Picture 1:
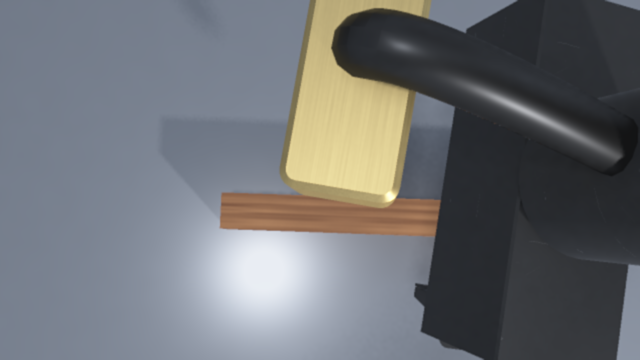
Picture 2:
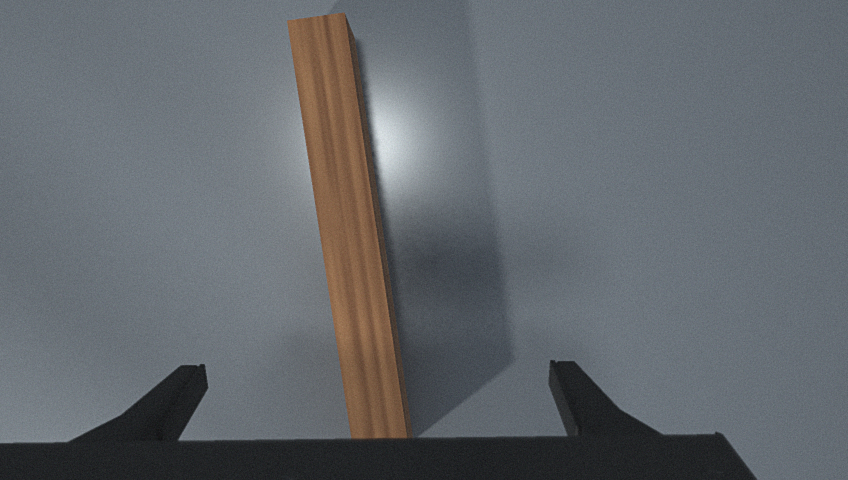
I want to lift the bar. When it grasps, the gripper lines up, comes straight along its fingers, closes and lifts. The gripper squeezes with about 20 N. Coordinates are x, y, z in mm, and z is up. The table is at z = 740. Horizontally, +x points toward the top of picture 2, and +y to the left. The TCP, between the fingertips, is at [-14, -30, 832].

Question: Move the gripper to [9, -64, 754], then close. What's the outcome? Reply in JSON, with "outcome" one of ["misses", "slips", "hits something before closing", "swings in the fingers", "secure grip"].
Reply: {"outcome": "hits something before closing"}

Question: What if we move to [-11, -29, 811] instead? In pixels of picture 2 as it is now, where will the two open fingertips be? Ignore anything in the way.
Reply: [229, 342] and [528, 338]

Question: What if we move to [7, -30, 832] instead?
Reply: [204, 289] and [550, 285]

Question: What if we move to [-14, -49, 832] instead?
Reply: [283, 375] and [624, 371]

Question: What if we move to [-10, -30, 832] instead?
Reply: [206, 361] and [549, 357]

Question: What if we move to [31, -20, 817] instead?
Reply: [181, 188] and [499, 186]

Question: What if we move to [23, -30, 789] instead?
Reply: [252, 216] and [520, 213]
